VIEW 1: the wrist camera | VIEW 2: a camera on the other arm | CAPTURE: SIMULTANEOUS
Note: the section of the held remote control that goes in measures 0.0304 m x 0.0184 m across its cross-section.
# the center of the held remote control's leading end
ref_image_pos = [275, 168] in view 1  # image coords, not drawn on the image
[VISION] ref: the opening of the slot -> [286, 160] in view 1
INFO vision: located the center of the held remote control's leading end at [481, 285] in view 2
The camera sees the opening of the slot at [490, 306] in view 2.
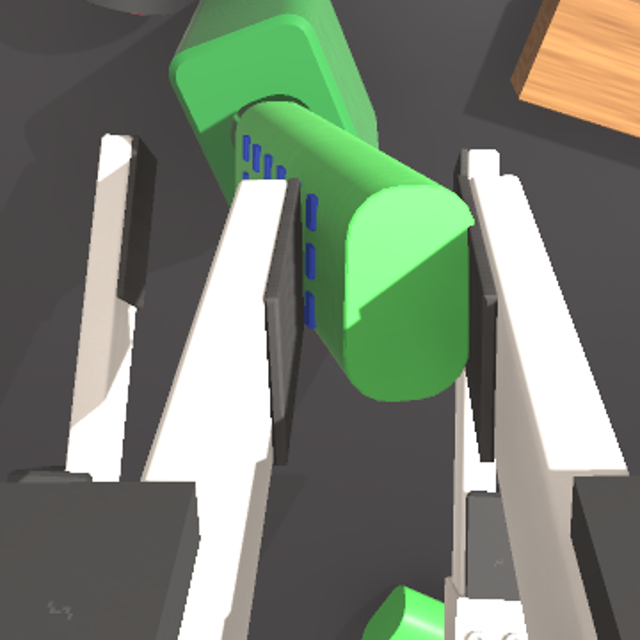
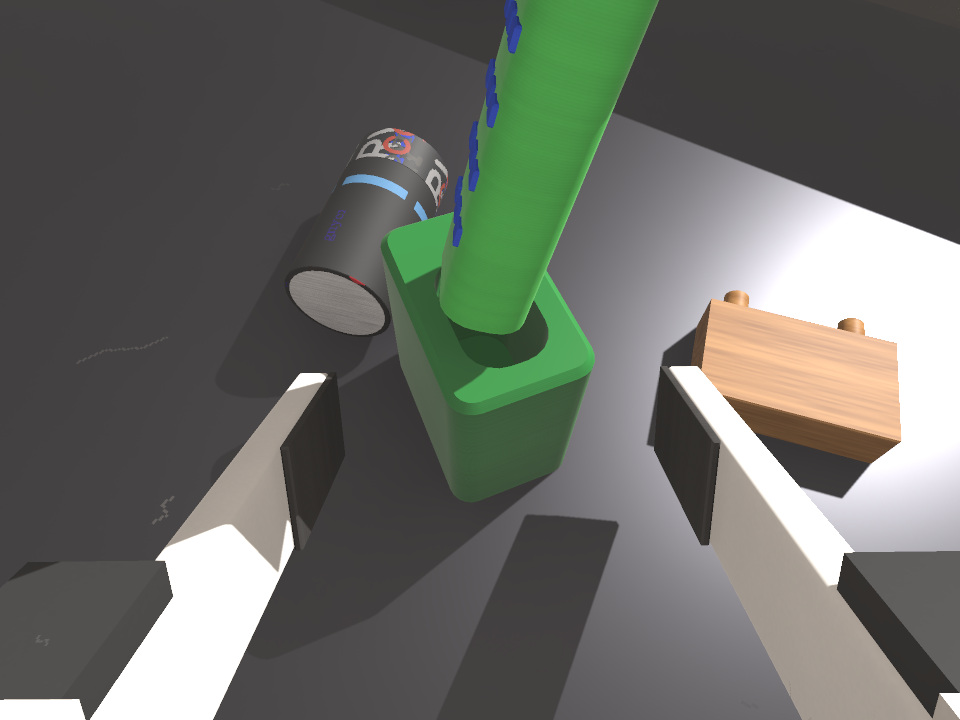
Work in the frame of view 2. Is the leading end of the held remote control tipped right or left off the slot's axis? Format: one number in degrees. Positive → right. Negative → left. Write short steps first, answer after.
Leading end at [481, 285]
50 mm back along its center line: [561, 53]
If it were straight, that would be at [488, 80]
The difference has a component of 74.4 px right
At about 6.33 px/mm, that's 74.4 / 6.33 = 11.8 mm
Its back end leans asin(11.8 / 50) = 14° that way, so its leading end points left
Final answer: -14

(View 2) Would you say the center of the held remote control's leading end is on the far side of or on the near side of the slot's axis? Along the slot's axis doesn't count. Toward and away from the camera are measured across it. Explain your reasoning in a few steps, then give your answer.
View 2: leading end at [481, 285], slot at [490, 306]
View 1: leading end at [275, 168], slot at [286, 160]
Let g be the gap along the axis, d the offset away from view 2's camera, and s the offset to the right in view 2
s ≈ -2.0 mm
In view 2 it looks 4.4 mm out along the axis: 0.59 g + 0.81 d + 0.01 s = 4.4
In view 1 it looks 2.2 mm out along the axis: 0.41 g - 0.91 d - 0.06 s = 2.2
Solving: g = 6.6 mm, d = 0.7 mm
Final answer: far side

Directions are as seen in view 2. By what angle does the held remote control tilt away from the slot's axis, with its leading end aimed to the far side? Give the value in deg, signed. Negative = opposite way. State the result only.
-14

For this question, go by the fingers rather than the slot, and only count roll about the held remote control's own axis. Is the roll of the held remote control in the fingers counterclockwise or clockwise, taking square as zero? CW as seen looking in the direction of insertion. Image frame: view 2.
clockwise

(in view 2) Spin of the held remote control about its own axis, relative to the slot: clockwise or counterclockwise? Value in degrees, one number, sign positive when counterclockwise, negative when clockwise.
-24

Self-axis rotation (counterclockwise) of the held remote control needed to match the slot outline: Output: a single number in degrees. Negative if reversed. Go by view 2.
24

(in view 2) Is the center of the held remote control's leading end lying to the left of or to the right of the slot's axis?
left

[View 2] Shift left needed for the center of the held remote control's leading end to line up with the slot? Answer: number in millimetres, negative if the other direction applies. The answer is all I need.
-2.0
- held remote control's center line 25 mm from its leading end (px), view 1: [299, 191]
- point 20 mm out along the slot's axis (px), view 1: [281, 198]
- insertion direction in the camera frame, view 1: [-0.01, -0.40, 0.92]
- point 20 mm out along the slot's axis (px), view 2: [493, 247]
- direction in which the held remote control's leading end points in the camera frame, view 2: [-0.26, 0.69, 0.67]
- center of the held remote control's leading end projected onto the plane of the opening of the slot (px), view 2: [481, 304]
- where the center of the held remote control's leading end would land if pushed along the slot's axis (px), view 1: [277, 157]

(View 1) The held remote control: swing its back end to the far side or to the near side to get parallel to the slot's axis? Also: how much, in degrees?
far side, 16 degrees
